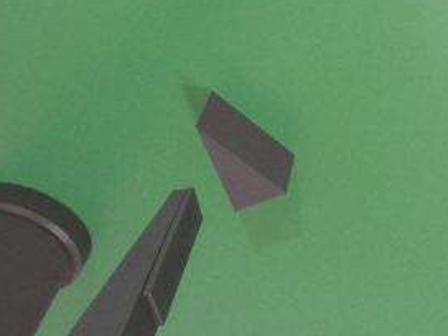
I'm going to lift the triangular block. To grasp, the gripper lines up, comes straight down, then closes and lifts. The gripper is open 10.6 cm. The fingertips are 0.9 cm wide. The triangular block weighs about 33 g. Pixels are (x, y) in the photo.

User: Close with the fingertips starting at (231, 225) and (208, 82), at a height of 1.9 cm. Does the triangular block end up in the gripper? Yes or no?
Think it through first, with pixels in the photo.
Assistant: Way in: clear.
The fingers overlap it by 1.6 cm from their tips.
Width at the pads: 3.0 cm
Once gripped, the pads press on it about 15° from head-on.
Weight: about 33 g
Center of mass: (246, 159), 2.2 cm horizontally from the middle of where it's gripped
The pads can hold that.
Answer: Yes
